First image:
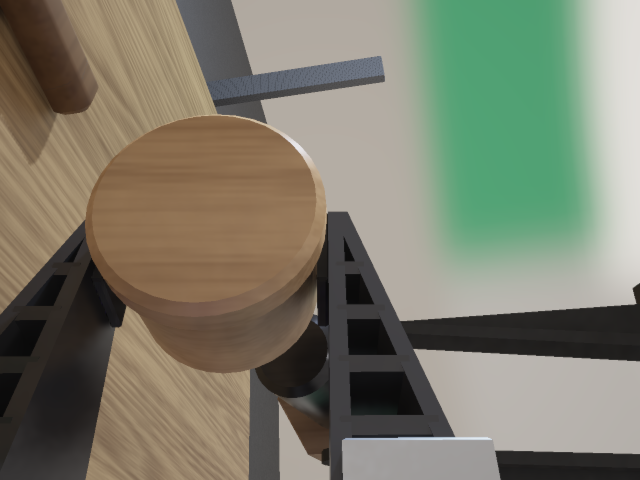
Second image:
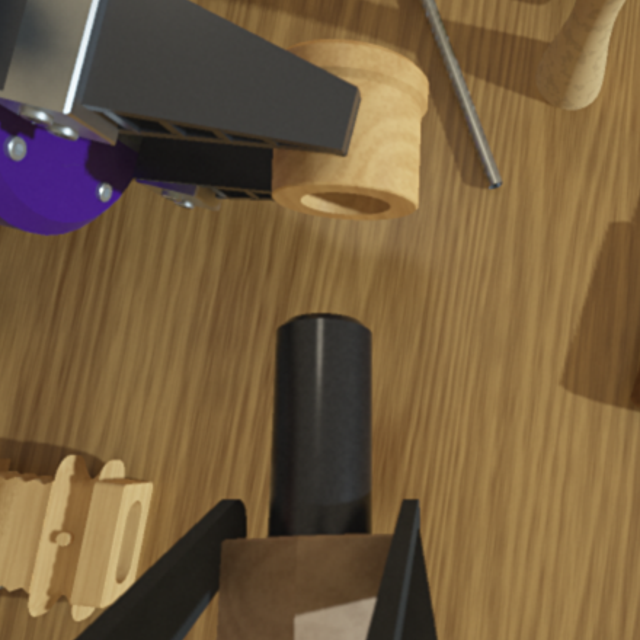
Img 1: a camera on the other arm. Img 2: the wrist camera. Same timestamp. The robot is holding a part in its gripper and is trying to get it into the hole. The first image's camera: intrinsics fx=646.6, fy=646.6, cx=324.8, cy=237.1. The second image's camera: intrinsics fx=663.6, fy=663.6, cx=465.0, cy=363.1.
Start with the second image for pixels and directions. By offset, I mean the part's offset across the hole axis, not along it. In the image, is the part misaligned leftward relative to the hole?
Yes
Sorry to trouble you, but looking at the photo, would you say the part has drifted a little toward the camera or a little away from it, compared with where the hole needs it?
toward
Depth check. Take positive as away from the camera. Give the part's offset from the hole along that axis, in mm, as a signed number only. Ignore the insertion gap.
-10.2
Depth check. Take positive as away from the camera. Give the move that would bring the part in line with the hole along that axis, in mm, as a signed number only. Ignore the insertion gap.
+10.2
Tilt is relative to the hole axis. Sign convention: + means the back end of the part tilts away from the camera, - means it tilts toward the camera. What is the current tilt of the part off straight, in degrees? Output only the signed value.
-15
